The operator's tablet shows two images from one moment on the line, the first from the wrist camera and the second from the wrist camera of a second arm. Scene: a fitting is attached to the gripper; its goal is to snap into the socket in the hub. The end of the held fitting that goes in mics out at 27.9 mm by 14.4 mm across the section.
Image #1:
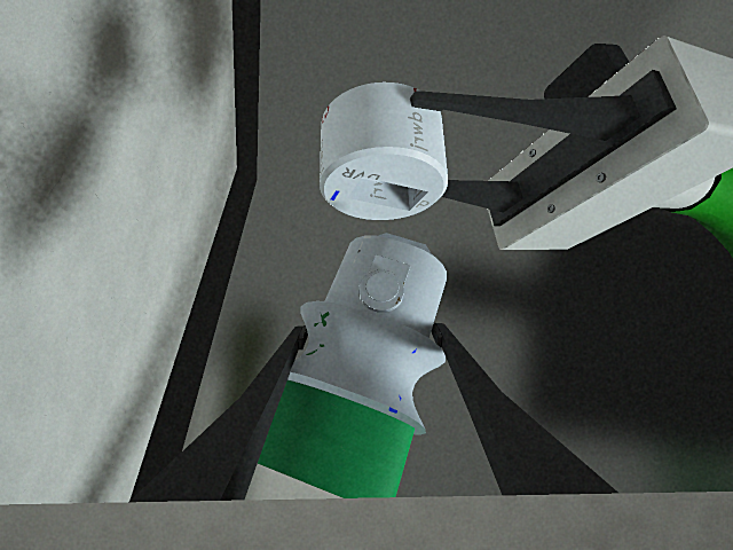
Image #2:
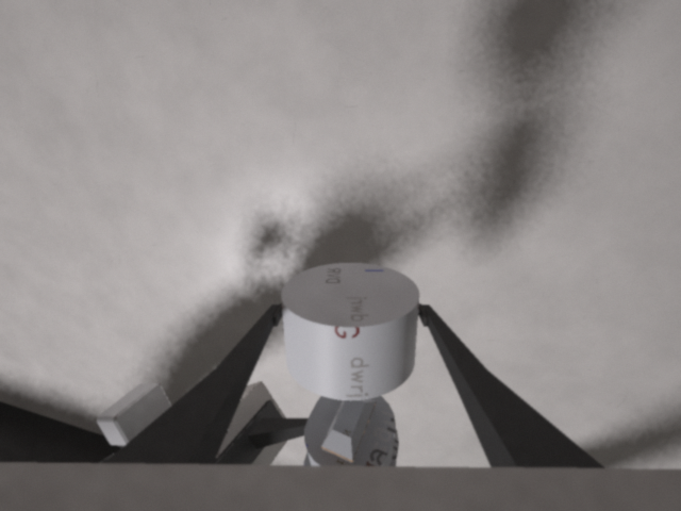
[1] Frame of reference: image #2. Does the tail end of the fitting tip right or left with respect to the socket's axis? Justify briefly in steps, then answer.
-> Tip at [349, 415]
50 mm back along its center line: [352, 457]
If it were straight, that would be at [349, 495]
The difference has a component of 2.7 px right
At about 1.99 px/mm, that's 2.7 / 1.99 = 1.4 mm
Its tail end leans asin(1.4 / 50) = 2° that way, so its tip points left
=> right
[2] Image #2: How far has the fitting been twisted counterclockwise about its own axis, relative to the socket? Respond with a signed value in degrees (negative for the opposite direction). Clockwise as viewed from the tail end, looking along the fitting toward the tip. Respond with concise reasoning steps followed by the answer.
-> Across its tip, its midline runs from [340, 411] to [358, 419]
Matched to the socket, that would run from [339, 415] to [359, 415]
So it's rolled about 24° counterclockwise
=> 24
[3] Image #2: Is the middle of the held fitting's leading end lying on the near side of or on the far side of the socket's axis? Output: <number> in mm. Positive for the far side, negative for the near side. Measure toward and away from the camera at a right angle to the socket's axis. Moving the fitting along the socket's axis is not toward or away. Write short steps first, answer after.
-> Image #2: tip at [349, 415], socket at [355, 362]
Image #1: tip at [404, 244], socket at [387, 195]
Let g be the gap along the axis, d the offset away from image #2's camera, and s the offset to the right in image #2
s ≈ -2.5 mm
In image #2 it looks 22.4 mm out along the axis: 0.79 g - 0.61 d - 0.01 s = 22.4
In image #1 it looks 6.3 mm across the axis (right is positive): -0.89 d - 0.45 s = 6.3
Solving: g = 23.8 mm, d = -5.8 mm
=> -5.8
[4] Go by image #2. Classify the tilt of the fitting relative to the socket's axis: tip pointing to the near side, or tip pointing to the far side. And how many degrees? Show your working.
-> Tip at [349, 415]
50 mm back along its center line: [352, 457]
If it were straight, that would be at [349, 495]
The difference has a component of 32.8 px to the far side
At about 1.79 px/mm, that's 32.8 / 1.79 = 18.3 mm
Its tail end leans asin(18.3 / 50) = 21° that way, so its tip points to the near side
=> 21 degrees to the near side
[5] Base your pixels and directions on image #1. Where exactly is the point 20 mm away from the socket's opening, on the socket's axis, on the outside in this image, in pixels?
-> [389, 236]
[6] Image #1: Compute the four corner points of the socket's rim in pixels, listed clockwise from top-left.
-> [362, 176], [428, 191], [409, 210], [347, 198]
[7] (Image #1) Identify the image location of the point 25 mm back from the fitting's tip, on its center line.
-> [386, 295]
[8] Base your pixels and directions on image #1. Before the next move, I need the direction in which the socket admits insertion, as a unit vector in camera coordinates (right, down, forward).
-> [-0.02, -0.93, 0.36]
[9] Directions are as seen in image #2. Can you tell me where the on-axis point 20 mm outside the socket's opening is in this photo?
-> [355, 399]
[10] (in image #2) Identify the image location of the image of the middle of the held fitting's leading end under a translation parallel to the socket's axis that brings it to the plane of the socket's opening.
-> [349, 371]
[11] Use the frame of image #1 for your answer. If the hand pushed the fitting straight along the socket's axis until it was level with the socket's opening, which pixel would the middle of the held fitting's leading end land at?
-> [402, 194]
